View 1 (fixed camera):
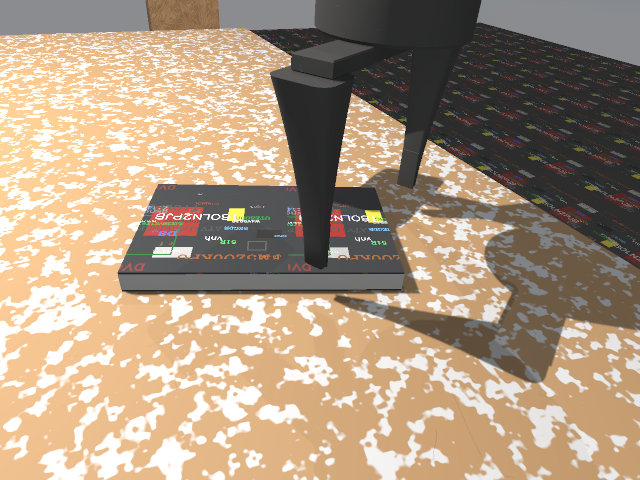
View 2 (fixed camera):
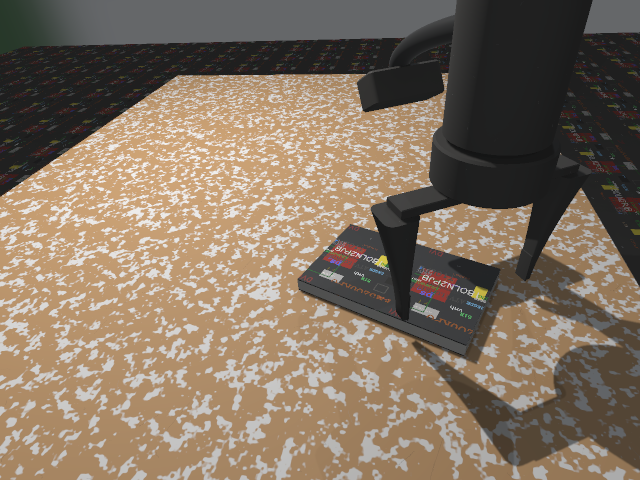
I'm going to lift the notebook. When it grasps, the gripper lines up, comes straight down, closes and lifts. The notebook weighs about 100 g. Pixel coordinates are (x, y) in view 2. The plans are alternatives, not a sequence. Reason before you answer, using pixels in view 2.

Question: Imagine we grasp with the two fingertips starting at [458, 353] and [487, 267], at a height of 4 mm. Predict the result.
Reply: Way in: clear.
The fingers overlap it by 7 mm from their tips.
Width at the pads: 85 mm
Once gripped, the pads press on it head-on.
Weight: about 100 g
Center of mass: [398, 279], 60 mm horizontally from the middle of where it's gripped
The pads can hold that.
Answer: It's held firmly, and lifts cleanly.

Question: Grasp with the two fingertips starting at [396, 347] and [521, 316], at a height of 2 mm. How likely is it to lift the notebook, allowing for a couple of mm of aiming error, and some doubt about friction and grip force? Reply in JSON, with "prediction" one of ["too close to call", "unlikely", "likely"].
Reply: Way in: clear.
The fingers overlap it by 9 mm from their tips.
They meet a corner or a slope.
That's too steep for friction to hold.
Answer: {"prediction": "unlikely"}

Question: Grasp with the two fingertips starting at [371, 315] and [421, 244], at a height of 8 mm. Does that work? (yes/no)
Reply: Way in: clear.
The fingers overlap it by 4 mm from their tips.
Width at the pads: 84 mm
Once gripped, the pads press on it head-on.
Weight: about 100 g
Center of mass: [398, 279], 2 mm horizontally from the middle of where it's gripped
The pads can hold that.
Answer: yes

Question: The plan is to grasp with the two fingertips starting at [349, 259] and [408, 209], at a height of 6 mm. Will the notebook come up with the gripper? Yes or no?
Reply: Way in: a finger hits the notebook at [353, 257].
Answer: No

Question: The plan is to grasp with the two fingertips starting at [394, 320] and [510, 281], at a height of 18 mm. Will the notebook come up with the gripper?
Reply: Way in: clear.
Between the pads: nothing. They close 7 mm short of it.
Answer: No.
